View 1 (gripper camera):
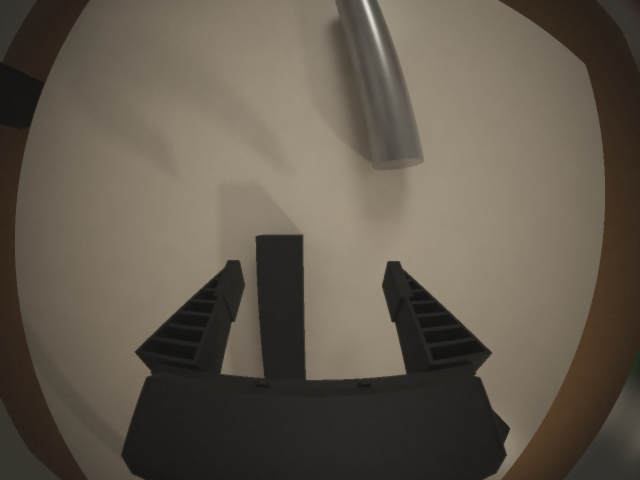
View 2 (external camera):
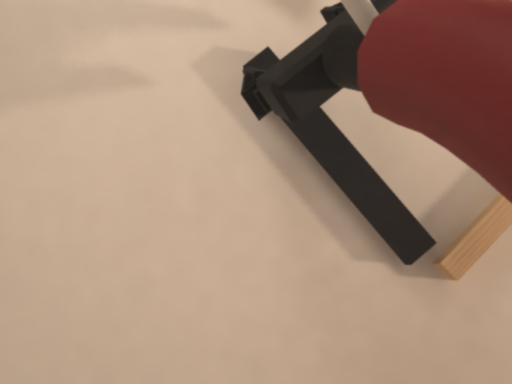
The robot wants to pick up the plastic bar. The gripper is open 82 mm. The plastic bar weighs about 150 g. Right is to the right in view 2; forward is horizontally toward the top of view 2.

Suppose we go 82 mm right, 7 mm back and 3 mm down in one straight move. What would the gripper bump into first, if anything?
Nothing
